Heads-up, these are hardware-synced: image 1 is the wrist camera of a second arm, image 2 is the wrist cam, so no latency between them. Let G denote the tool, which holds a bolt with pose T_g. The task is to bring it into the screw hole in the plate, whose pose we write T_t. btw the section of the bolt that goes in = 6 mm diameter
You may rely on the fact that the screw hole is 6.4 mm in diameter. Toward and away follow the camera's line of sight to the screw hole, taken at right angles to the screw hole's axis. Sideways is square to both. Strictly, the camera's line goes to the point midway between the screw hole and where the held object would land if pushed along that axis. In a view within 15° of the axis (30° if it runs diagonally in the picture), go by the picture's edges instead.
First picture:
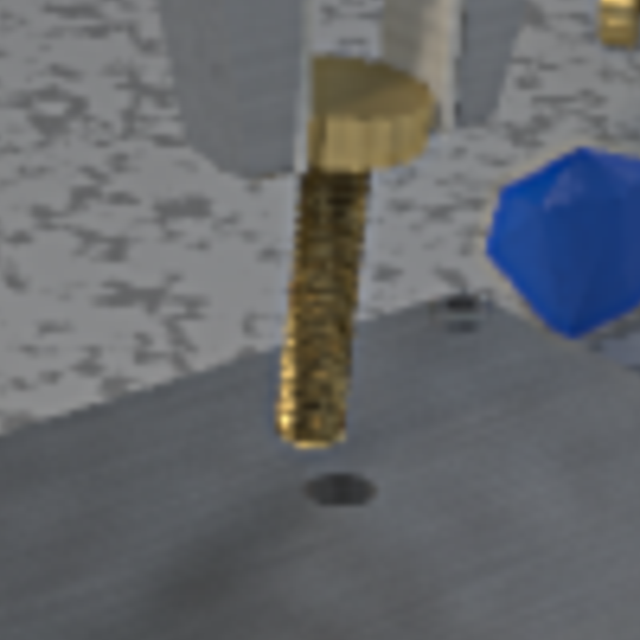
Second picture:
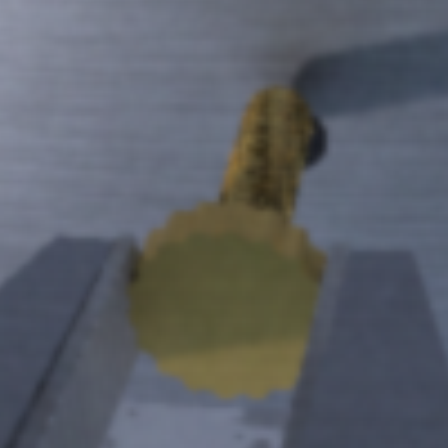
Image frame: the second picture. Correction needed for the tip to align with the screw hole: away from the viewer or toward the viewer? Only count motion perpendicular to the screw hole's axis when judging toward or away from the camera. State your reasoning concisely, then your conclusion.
The second picture: tip at [279, 115], screw hole at [292, 138]
The first picture: tip at [309, 433], screw hole at [341, 490]
Let g be the gap along the axis, d the offset away from the second picture's camera, and s the offset to the right in the second picture
s ≈ -1.8 mm
In the second picture it looks -1.5 mm out along the axis: 0.45 g + 0.89 d + 0.01 s = -1.5
In the first picture it looks 4.7 mm out along the axis: 0.9 g - 0.43 d + 0.13 s = 4.7
Solving: g = 3.8 mm, d = -3.6 mm
Final answer: Away

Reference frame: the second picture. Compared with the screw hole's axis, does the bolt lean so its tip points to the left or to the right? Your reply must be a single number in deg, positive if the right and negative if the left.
-4
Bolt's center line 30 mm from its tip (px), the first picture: [343, 95]
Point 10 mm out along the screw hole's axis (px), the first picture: [343, 381]
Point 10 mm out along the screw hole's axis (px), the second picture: [273, 188]
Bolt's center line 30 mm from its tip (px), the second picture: [229, 312]
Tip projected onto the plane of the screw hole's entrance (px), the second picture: [286, 97]
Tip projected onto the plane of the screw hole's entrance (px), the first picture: [308, 474]

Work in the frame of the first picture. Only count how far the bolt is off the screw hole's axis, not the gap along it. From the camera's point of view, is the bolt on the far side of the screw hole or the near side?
The far side

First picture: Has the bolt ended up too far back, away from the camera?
Yes

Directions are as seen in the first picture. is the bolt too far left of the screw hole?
yes

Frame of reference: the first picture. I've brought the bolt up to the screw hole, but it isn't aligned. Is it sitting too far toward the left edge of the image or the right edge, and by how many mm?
The left edge, 2.8 mm
